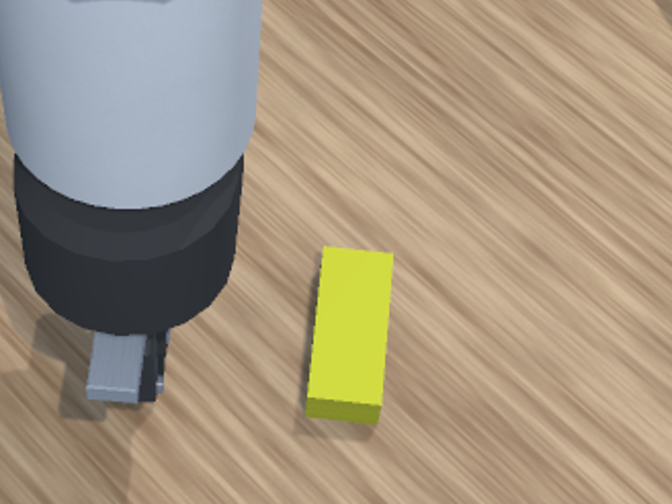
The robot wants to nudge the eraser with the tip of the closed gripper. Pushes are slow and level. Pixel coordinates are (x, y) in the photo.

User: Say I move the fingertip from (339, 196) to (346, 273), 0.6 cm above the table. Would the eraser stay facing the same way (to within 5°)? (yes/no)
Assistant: yes
